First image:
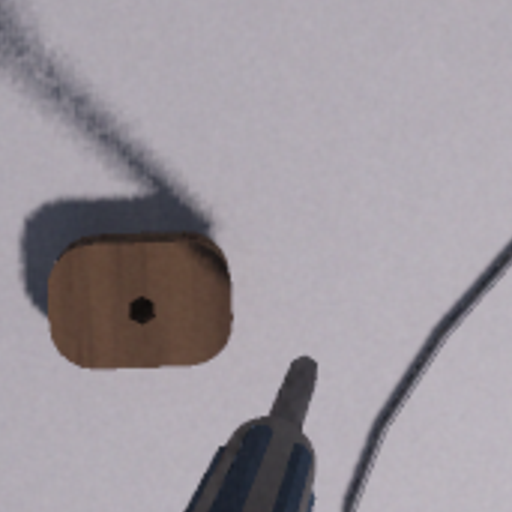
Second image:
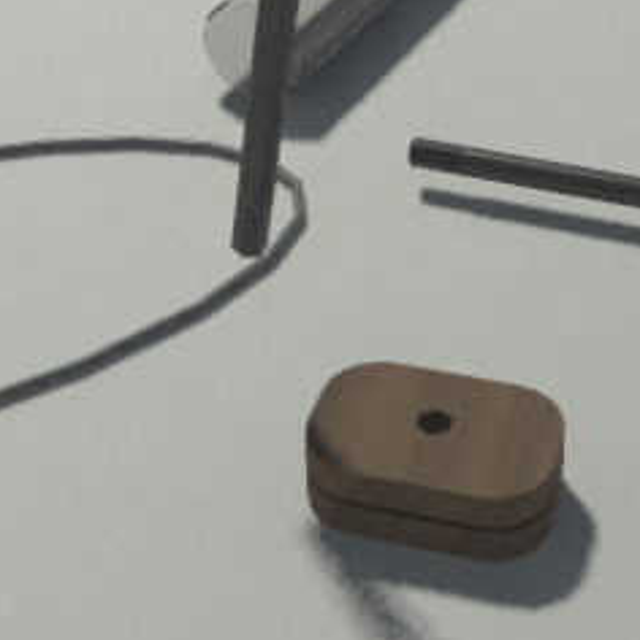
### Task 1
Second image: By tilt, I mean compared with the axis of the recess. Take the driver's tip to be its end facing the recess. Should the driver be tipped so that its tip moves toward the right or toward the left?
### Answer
Its tip should move toward the right.
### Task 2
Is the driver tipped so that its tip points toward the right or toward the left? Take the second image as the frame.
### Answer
Its tip points toward the left.
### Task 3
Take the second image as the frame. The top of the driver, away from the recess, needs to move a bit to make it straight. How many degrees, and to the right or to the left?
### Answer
8° to the left
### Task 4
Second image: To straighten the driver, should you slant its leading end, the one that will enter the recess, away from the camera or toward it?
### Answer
toward
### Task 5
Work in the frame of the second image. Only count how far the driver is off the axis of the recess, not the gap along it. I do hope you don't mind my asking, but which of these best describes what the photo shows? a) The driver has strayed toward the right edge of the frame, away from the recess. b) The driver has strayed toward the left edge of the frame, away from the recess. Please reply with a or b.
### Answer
b
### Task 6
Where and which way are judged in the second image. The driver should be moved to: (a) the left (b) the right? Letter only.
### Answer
b
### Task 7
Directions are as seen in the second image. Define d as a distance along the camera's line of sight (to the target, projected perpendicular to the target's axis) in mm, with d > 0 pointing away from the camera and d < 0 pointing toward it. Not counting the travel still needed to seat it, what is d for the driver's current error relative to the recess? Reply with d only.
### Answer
16
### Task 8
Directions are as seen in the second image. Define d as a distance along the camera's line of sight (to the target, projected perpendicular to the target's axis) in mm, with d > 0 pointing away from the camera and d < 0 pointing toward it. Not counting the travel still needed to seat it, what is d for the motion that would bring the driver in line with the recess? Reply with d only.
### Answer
-16
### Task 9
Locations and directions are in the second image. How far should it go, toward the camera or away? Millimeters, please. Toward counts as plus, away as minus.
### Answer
+16 mm
